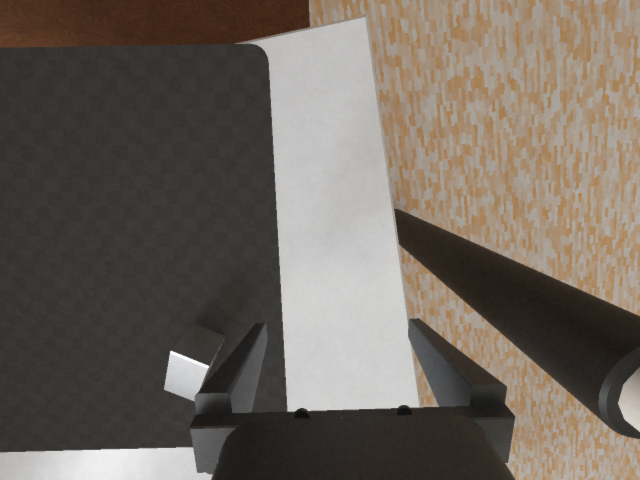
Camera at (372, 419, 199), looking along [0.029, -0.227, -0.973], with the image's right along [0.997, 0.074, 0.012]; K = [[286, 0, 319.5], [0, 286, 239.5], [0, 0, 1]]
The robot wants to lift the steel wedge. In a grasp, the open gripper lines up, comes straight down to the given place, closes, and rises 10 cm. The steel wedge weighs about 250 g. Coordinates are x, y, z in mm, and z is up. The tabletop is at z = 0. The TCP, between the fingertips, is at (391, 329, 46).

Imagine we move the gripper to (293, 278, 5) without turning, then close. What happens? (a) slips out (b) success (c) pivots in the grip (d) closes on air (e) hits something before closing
b

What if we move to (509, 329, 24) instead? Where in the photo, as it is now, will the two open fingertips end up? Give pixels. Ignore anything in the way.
(446, 324) and (569, 321)

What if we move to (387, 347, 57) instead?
(255, 312) and (411, 308)

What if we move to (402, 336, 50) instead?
(283, 324) and (429, 320)

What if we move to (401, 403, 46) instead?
(288, 208) and (445, 204)

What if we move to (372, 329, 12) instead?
(247, 304) and (366, 300)

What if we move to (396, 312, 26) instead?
(277, 338) and (401, 334)

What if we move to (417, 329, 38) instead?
(310, 327) and (445, 323)
